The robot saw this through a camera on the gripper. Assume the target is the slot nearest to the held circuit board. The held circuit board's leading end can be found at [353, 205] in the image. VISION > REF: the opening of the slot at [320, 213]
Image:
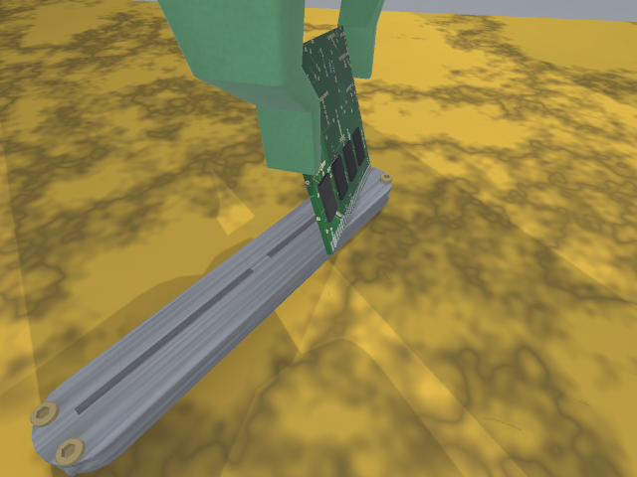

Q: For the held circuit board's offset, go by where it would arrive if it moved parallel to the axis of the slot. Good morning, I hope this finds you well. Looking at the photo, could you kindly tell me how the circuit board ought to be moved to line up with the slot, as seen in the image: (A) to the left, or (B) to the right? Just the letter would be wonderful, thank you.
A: A
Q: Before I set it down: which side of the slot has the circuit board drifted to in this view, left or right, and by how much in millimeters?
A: Right, 13.1 millimeters
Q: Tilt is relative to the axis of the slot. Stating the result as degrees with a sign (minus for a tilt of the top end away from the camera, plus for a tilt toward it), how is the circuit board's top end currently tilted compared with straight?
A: -12°
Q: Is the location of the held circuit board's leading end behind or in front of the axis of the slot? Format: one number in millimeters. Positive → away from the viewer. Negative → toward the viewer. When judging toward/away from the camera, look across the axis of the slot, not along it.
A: -8.8
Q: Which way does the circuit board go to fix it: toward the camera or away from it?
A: Away from the camera, 8.8 mm.
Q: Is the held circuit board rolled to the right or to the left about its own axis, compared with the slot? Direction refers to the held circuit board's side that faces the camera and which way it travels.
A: right
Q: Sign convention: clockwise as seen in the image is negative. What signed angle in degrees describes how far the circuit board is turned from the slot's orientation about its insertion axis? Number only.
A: 21
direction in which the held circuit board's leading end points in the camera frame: [0.26, 0.82, 0.52]
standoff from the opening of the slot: 13.5 mm
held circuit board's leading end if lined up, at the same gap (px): [321, 189]
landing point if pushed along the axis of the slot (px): [350, 230]
